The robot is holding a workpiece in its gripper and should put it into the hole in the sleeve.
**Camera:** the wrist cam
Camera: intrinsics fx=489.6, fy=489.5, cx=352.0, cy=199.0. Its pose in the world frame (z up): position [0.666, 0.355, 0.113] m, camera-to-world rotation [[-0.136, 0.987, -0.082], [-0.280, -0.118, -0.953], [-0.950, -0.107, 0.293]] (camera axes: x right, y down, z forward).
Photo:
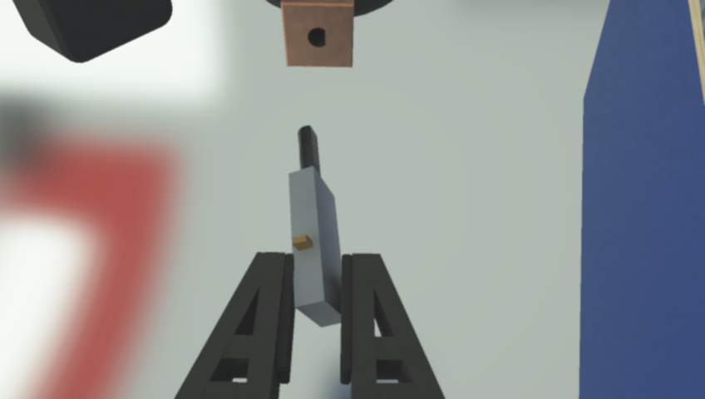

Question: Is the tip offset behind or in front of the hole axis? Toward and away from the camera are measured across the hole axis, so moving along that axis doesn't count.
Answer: Behind

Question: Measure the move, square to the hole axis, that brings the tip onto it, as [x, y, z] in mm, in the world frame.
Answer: [-1.7, 1.9, -1.1]

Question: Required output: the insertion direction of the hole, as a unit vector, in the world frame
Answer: [-0.79, -0.55, 0.28]

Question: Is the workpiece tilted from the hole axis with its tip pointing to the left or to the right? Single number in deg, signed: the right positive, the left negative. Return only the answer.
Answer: -7.3

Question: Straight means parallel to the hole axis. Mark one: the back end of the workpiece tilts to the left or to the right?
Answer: right

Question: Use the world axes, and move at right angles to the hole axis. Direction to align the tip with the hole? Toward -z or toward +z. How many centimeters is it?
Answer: 0.11 cm -z

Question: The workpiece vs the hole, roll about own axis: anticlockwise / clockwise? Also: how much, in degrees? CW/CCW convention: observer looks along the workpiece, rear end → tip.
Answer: 20.4 degrees anticlockwise

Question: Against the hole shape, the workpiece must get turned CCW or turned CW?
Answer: CW

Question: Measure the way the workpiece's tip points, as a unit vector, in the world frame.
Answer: [-0.85, -0.39, 0.35]

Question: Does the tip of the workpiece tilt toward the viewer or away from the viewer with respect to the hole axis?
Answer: Toward

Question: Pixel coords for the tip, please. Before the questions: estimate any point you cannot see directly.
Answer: (308, 132)

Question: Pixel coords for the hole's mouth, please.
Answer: (318, 37)

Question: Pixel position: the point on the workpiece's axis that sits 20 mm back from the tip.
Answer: (316, 232)

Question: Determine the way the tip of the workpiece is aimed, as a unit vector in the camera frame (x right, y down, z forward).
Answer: [-0.11, -0.83, 0.55]

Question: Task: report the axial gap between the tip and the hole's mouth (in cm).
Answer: 2.67

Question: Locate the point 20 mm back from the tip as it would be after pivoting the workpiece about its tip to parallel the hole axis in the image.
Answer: (300, 221)

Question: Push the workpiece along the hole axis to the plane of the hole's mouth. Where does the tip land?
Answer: (315, 49)
